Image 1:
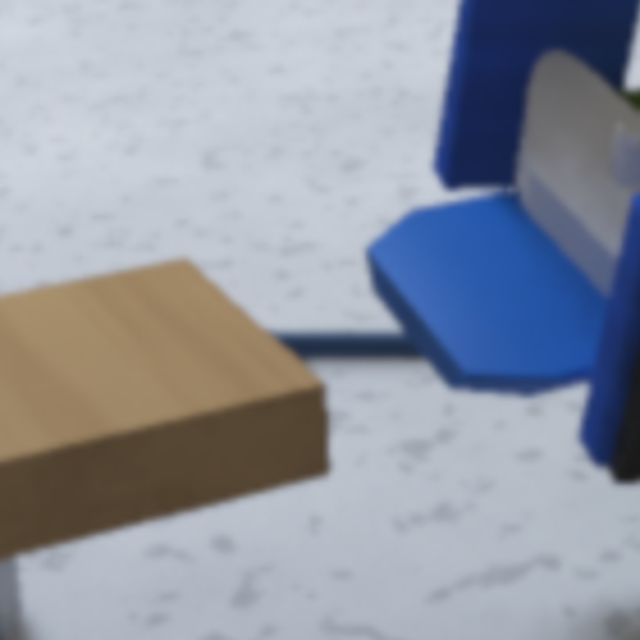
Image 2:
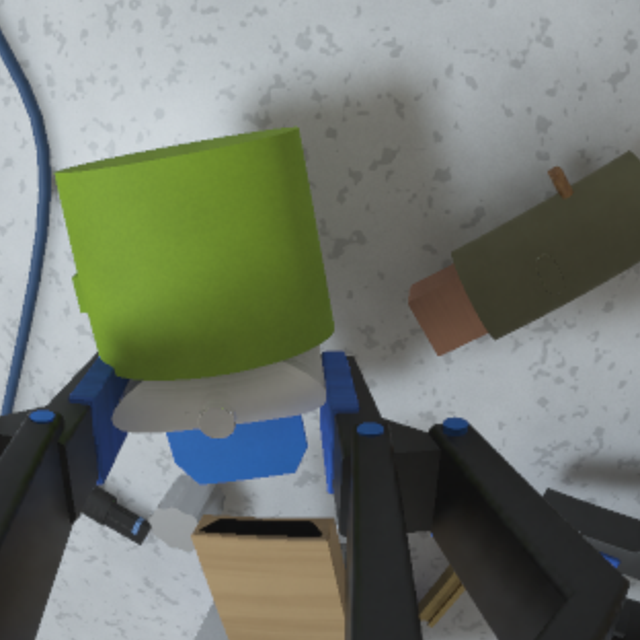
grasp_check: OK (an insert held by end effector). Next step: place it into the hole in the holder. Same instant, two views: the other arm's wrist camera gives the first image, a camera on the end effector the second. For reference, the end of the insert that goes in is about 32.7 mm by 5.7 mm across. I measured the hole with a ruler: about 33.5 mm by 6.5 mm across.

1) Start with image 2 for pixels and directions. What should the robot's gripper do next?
Turn the insert 14° clockwise, as seen from its tail end. Then push it straight in.
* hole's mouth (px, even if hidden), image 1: (255, 358)
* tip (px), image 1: (411, 323)
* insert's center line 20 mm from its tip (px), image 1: (572, 286)
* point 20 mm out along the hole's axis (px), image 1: (428, 318)
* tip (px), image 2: (247, 474)
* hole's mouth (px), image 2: (261, 527)
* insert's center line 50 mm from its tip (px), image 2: (203, 292)
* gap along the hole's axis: 18.0 mm
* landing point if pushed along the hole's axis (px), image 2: (261, 527)
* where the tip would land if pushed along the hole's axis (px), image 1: (255, 359)
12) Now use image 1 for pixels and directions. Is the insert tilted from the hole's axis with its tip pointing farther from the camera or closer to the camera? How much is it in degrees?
0°
